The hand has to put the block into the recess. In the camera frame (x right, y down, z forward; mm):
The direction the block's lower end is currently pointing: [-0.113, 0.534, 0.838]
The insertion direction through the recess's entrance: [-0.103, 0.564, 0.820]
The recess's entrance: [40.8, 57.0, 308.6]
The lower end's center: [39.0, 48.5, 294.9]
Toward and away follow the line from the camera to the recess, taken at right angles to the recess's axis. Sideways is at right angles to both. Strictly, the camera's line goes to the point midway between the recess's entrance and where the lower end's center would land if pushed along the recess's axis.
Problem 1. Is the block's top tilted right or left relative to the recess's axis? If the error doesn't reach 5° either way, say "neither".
neither
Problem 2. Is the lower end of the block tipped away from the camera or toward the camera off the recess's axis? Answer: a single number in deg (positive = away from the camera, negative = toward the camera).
1
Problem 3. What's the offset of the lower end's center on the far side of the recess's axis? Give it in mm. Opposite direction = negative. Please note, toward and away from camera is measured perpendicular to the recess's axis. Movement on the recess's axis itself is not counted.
-2.3
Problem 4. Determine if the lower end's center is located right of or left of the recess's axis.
left
